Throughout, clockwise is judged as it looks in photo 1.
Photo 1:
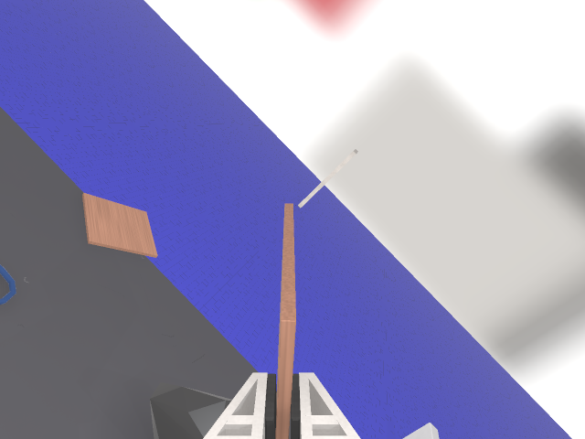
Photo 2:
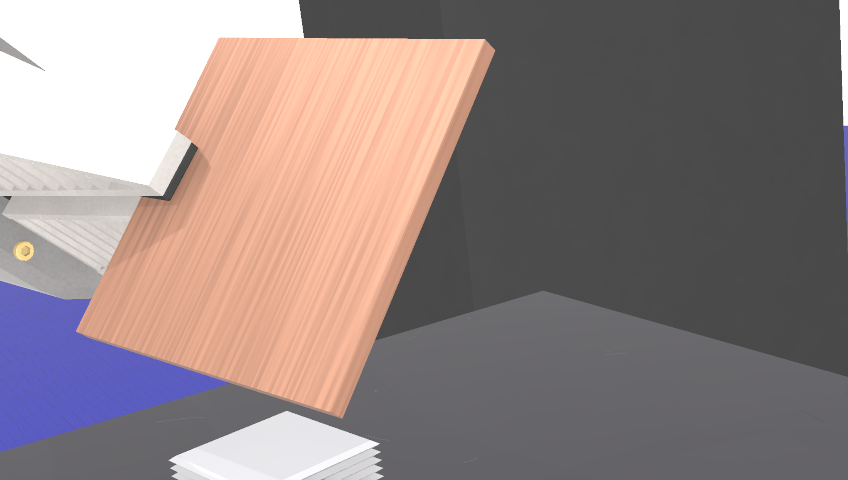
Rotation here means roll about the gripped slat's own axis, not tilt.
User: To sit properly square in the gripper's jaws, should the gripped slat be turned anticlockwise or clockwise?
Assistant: anticlockwise
